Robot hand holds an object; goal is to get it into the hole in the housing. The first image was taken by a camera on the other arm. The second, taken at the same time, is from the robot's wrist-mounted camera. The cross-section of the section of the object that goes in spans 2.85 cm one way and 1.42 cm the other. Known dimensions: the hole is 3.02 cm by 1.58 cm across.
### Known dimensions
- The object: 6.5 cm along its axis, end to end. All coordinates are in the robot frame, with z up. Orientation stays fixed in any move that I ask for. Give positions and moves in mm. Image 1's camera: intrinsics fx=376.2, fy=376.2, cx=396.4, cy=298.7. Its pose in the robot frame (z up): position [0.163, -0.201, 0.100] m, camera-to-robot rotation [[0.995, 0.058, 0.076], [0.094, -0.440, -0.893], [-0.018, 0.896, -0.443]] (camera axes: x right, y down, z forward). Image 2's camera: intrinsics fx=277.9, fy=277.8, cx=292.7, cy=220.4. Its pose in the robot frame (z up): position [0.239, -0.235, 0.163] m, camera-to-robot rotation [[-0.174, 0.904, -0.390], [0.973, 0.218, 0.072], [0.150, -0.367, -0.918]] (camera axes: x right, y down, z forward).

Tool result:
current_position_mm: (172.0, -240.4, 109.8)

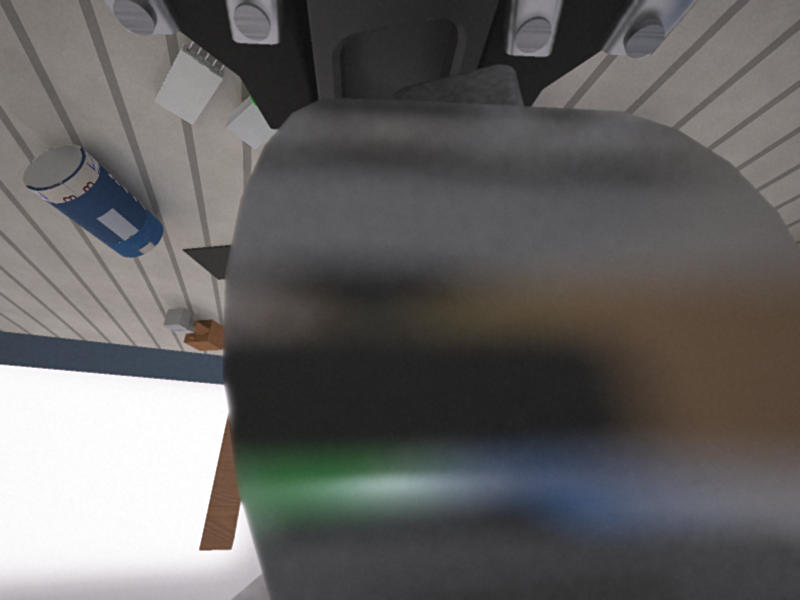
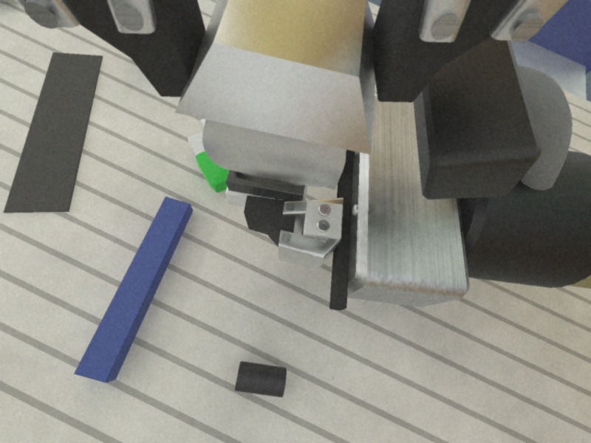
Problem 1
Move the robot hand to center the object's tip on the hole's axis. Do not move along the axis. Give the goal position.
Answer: (165.9, -244.5, 109.5)
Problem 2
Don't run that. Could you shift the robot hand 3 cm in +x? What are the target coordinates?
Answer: (202.0, -240.4, 109.8)
